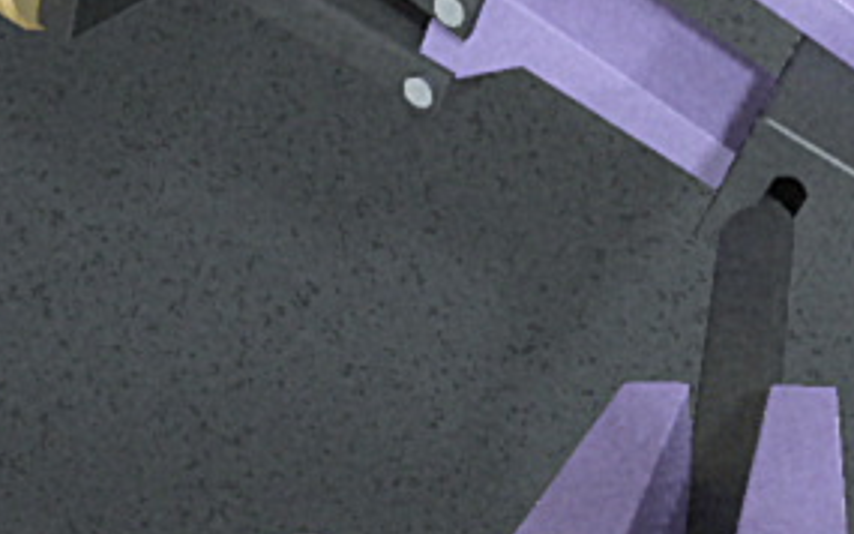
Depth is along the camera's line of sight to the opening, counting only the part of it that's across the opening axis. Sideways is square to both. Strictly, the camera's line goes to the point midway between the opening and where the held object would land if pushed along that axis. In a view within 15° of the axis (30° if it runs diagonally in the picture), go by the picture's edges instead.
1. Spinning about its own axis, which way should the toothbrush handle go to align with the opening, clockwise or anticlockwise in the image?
It should go anticlockwise.
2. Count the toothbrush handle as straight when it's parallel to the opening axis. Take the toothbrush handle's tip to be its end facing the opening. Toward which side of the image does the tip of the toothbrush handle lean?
Left
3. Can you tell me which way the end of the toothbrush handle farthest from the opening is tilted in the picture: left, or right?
Right
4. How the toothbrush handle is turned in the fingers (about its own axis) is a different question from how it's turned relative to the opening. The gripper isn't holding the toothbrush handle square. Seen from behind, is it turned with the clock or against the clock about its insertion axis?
It's turned against the clock.
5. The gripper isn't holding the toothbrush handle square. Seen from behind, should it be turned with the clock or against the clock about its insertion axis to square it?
It should be turned with the clock.
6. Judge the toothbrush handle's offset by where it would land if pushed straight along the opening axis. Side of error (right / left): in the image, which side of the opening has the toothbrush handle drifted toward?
Left
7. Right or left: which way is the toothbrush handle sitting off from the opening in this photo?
left
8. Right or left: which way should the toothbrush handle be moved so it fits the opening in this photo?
right
